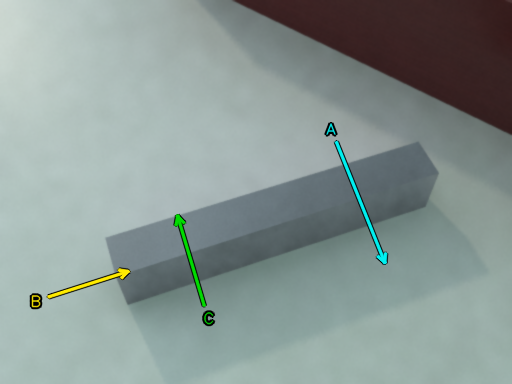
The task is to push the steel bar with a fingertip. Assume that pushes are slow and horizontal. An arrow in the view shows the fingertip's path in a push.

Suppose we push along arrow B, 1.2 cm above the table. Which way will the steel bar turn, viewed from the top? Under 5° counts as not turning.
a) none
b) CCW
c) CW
a
